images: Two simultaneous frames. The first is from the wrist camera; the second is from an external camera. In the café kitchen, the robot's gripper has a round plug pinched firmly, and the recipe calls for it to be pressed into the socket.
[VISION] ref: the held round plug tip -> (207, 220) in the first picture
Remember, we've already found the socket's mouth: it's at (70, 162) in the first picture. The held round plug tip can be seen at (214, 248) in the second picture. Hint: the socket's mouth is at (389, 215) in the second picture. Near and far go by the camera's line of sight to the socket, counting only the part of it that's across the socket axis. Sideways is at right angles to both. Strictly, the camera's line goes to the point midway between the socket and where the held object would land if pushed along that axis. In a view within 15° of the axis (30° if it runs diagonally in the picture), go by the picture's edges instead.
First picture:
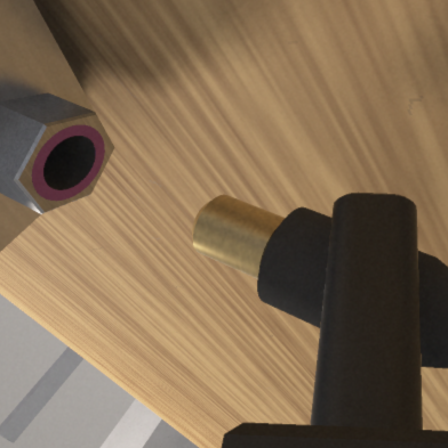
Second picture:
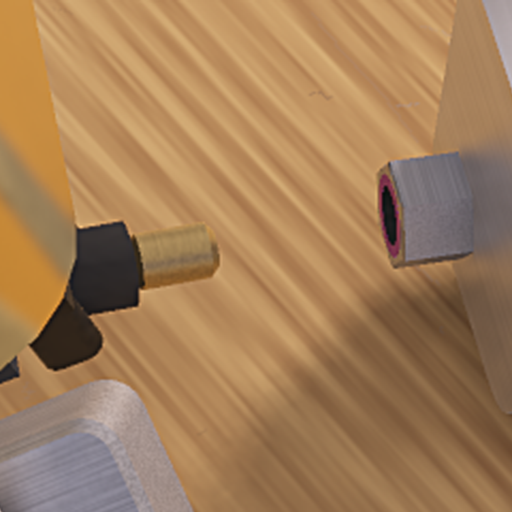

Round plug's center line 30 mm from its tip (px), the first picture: (390, 297)
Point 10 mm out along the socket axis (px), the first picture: (115, 183)
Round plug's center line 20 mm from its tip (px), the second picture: (92, 270)
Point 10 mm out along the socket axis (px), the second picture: (329, 224)
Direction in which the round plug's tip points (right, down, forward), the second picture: [0.97, -0.19, 0.14]
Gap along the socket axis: 2.9 cm
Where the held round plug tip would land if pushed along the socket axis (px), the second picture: (391, 223)
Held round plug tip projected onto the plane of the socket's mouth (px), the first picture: (66, 157)
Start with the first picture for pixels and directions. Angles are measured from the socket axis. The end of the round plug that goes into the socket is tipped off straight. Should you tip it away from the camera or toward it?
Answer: toward
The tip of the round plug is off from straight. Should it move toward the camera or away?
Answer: toward
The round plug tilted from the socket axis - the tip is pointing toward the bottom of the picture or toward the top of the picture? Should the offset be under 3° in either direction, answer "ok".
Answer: ok
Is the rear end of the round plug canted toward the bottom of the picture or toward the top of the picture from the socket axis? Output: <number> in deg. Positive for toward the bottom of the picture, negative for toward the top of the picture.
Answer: -1
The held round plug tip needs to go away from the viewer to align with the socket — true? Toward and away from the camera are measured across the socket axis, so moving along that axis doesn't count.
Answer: Yes
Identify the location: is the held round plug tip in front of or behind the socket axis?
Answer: In front
